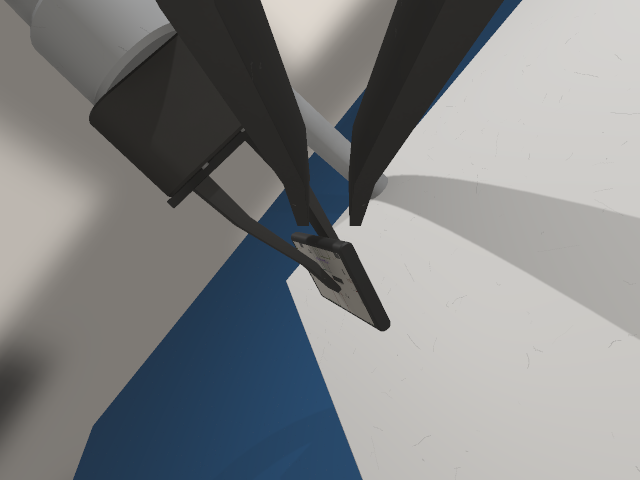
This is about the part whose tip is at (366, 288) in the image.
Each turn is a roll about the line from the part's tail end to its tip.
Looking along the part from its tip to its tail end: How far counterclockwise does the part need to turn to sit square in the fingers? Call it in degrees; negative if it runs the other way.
16
